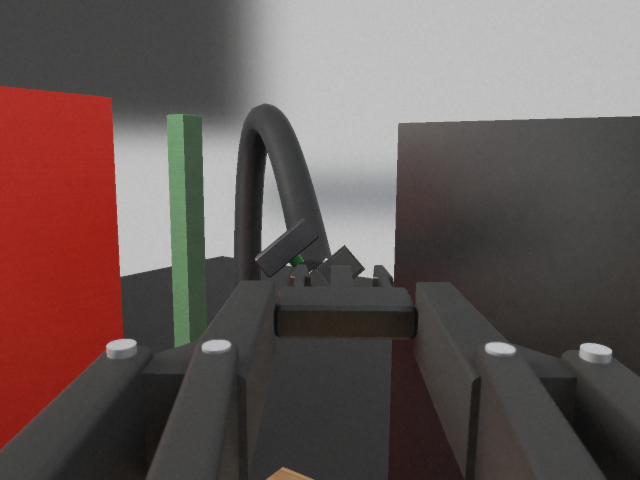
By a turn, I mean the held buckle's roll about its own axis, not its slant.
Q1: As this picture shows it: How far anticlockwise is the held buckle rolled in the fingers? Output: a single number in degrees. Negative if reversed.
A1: 0
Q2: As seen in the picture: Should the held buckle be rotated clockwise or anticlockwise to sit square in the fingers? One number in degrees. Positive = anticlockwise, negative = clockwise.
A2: 0
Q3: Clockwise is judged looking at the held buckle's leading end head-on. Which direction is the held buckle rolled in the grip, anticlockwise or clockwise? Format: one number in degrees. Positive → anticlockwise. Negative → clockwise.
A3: 0
